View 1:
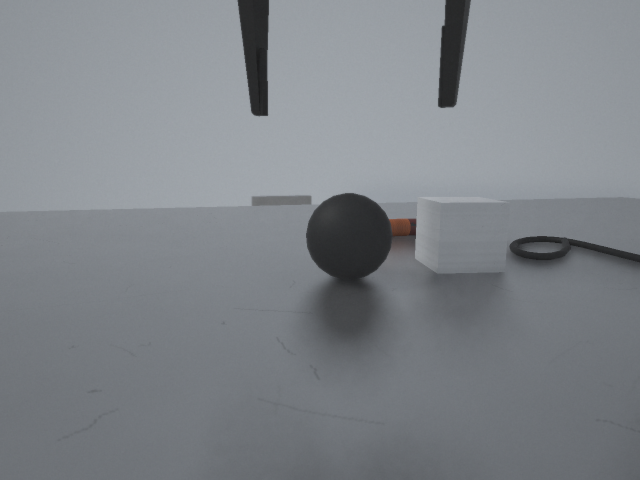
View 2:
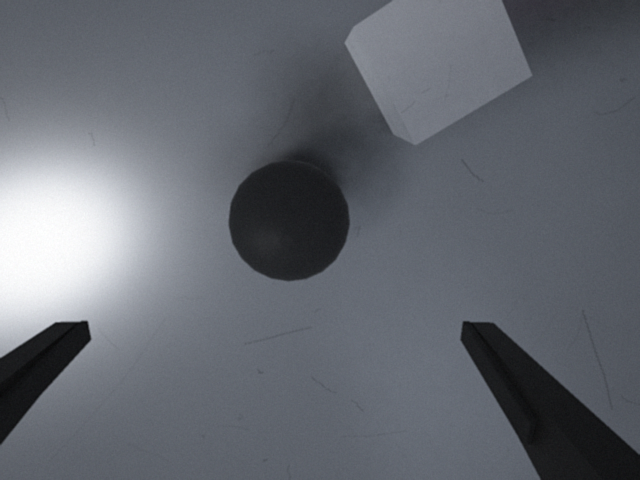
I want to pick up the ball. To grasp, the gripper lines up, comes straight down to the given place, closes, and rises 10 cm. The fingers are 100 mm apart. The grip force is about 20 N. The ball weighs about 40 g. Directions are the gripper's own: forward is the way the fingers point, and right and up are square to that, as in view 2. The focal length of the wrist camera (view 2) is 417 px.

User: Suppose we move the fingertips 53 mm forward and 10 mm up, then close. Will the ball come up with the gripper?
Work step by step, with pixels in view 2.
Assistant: Open fingertips: (157, 232) and (419, 233)
Their height above the table: 42 mm
Way in: clear.
The fingers overlap it by 8 mm from their tips.
They meet a corner or a slope.
That's too steep for friction to hold.
Answer: No
